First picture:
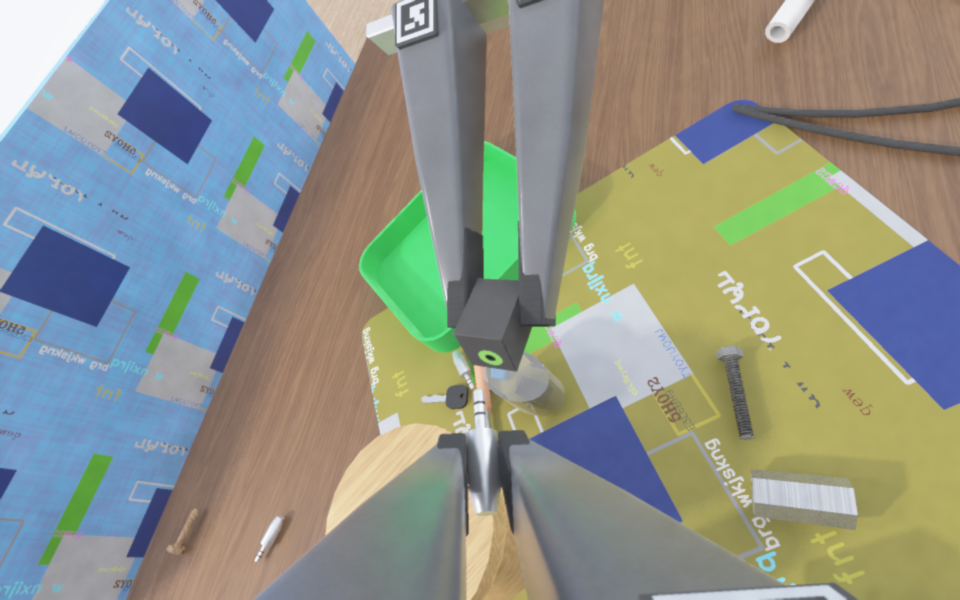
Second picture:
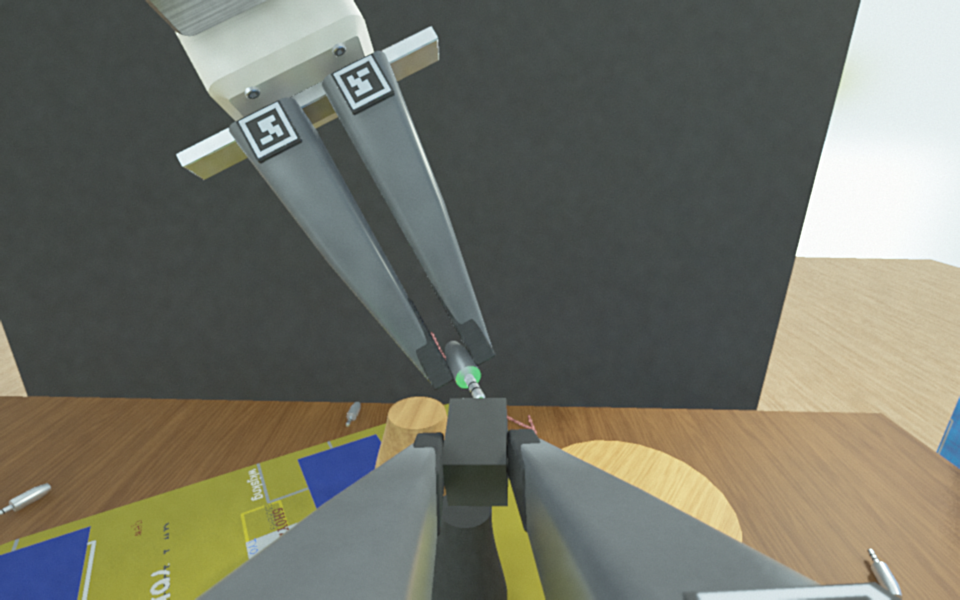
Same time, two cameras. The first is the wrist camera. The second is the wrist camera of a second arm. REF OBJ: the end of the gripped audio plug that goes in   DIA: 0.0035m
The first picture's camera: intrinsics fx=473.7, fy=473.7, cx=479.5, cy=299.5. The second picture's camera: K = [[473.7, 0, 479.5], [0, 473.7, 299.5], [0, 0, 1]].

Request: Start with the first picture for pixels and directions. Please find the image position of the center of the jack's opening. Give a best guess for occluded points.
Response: (490, 357)
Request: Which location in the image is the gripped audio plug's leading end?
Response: (478, 390)
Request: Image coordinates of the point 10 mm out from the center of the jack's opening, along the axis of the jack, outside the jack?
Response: (480, 384)
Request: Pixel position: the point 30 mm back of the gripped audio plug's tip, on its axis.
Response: (485, 489)
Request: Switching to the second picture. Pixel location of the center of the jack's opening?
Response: (477, 423)
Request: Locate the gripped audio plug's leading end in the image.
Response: (480, 399)
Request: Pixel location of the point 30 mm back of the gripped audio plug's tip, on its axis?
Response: (456, 355)
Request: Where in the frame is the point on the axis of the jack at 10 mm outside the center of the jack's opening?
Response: (478, 400)
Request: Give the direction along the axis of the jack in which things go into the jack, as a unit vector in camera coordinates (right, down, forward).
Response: [-0.05, 0.56, -0.83]
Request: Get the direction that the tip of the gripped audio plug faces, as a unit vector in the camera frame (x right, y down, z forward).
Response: [0.31, 0.40, -0.86]
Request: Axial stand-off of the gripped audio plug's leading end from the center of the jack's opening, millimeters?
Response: 11.5 mm
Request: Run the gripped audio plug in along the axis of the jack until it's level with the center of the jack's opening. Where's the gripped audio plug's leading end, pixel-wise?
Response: (478, 426)
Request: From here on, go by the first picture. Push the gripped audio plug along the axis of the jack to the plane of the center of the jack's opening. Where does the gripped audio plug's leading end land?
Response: (490, 359)
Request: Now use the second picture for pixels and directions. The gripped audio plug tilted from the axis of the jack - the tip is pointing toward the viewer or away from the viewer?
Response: toward
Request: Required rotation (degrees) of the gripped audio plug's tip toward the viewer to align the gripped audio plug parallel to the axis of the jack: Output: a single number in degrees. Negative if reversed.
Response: -10
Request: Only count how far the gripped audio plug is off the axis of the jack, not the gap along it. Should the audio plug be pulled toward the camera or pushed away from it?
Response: pulled
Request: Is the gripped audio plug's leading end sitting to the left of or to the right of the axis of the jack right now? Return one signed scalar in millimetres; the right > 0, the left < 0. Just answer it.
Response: 0.5
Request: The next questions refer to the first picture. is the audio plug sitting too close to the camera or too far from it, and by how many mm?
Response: too far from the camera, 1.3 mm
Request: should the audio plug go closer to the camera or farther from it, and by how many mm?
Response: closer to the camera, 1.3 mm
